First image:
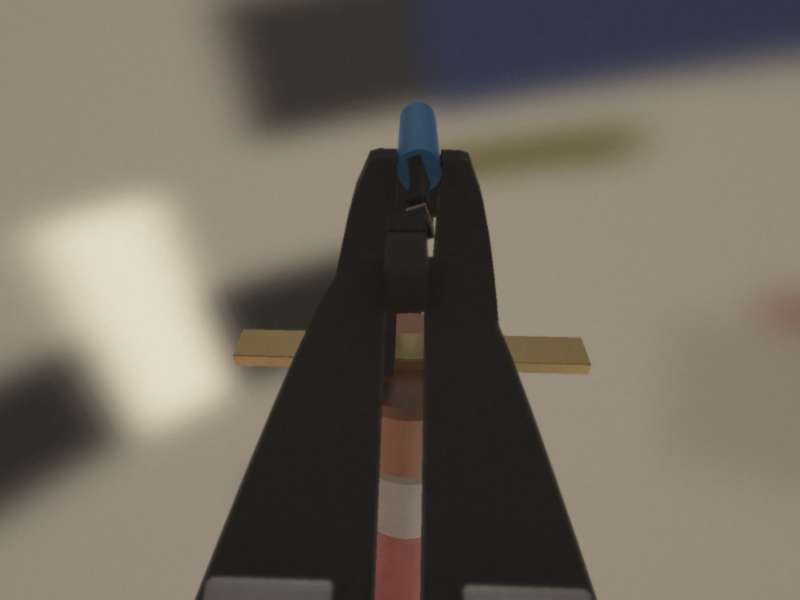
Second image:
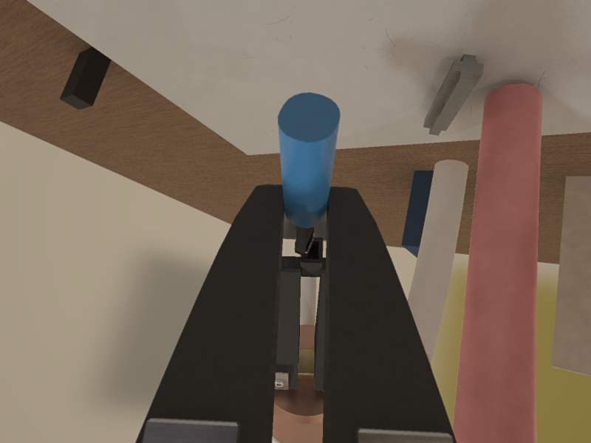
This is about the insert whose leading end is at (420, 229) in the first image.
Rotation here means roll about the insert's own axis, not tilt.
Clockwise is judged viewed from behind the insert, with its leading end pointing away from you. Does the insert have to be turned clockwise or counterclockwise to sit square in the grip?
Counterclockwise
